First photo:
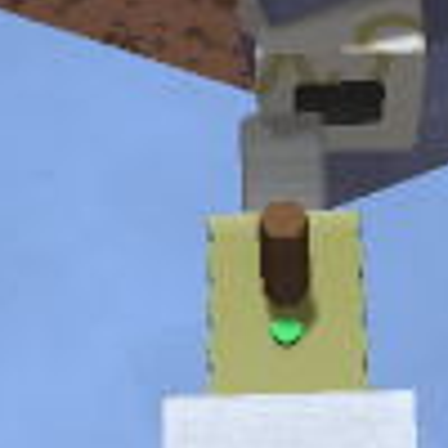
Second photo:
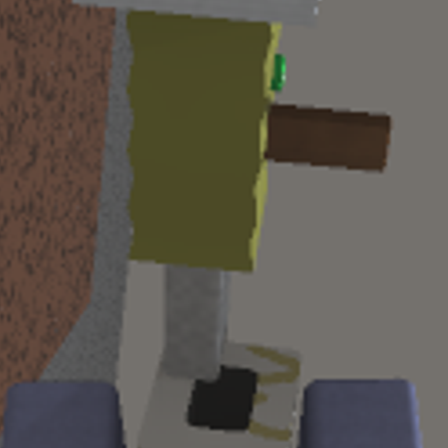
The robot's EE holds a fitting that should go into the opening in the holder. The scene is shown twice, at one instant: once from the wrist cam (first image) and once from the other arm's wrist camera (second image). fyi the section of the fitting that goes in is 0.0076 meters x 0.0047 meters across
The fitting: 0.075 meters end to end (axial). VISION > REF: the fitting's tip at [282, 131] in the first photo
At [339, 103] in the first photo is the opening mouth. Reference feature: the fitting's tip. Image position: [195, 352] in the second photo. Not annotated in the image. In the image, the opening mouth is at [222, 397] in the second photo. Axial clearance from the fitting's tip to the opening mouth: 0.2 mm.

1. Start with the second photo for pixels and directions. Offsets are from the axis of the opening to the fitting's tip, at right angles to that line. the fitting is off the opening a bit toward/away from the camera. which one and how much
away, 5.4 mm
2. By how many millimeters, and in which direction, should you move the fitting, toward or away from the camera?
5.4 mm toward the camera
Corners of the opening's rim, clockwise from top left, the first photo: [294, 82], [385, 80], [381, 123], [293, 126]
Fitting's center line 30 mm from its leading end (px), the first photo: [289, 411]
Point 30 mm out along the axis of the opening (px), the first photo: [356, 388]
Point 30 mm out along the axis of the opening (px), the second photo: [244, 44]
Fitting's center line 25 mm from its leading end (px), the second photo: [207, 73]
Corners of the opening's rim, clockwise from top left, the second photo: [199, 362], [259, 370], [248, 433], [183, 425]
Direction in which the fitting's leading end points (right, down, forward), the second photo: [-0.05, 0.73, 0.68]
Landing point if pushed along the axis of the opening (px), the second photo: [195, 354]
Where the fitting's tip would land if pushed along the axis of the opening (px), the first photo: [282, 130]
